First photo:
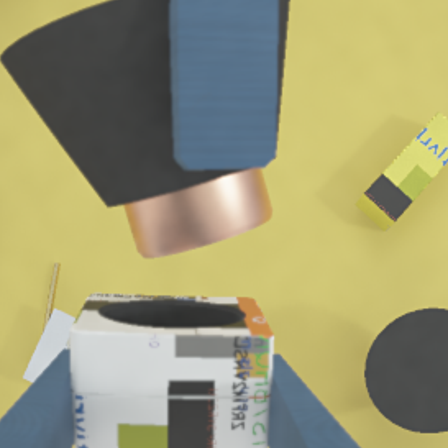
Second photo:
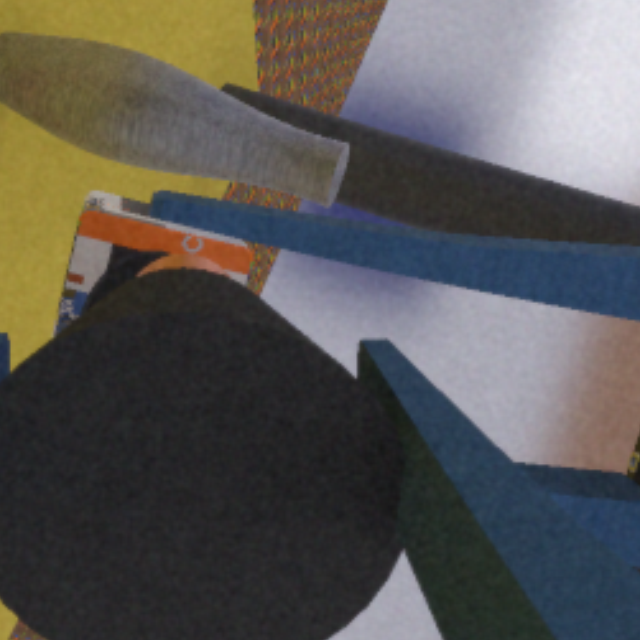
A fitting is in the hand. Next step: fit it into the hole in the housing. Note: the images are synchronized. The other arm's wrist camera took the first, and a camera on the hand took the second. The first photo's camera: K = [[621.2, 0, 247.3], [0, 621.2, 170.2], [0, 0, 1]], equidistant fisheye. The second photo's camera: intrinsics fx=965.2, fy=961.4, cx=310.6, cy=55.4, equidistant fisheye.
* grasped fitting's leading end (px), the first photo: [207, 236]
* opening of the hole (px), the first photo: [172, 312]
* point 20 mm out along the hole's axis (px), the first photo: [174, 214]
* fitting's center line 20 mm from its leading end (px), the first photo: [178, 135]
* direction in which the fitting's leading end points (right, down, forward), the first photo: [0.27, 0.96, 0.07]
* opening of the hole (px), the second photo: [143, 337]
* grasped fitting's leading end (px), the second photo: [183, 330]
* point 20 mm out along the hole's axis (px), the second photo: [148, 372]
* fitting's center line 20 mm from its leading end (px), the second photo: [183, 411]
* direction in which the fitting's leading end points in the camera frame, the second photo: [-0.11, -0.27, 0.96]
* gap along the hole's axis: 16.5 mm
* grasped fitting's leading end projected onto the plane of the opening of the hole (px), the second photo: [176, 305]
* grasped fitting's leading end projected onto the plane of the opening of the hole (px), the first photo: [205, 319]

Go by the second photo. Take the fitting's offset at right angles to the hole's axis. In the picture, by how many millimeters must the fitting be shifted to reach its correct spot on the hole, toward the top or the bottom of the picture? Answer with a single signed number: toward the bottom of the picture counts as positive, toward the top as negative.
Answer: +5.3 mm

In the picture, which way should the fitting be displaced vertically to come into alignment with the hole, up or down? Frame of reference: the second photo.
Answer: Down

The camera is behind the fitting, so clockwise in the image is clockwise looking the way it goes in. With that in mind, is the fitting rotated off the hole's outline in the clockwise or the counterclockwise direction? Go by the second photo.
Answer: It's rotated off in the counterclockwise direction.

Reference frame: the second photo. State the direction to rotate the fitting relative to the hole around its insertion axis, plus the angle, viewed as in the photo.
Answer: clockwise, 14°

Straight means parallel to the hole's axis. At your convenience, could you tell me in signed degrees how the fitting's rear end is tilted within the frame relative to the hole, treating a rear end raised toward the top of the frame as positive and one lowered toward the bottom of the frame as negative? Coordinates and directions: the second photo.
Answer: -17°

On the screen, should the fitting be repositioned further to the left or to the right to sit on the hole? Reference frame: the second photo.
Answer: It should be repositioned further to the left.

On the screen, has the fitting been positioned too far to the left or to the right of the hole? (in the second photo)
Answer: It has been positioned too far to the right.

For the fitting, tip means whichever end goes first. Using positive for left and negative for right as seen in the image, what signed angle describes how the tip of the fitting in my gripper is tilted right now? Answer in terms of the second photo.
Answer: -4°
